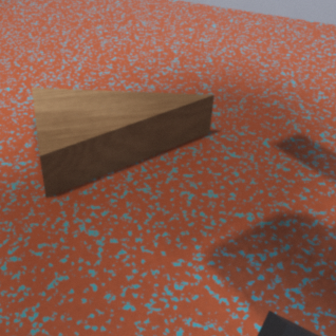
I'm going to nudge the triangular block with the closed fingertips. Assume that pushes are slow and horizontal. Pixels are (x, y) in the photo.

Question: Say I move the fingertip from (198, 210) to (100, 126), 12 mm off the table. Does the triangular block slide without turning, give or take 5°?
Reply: Yes
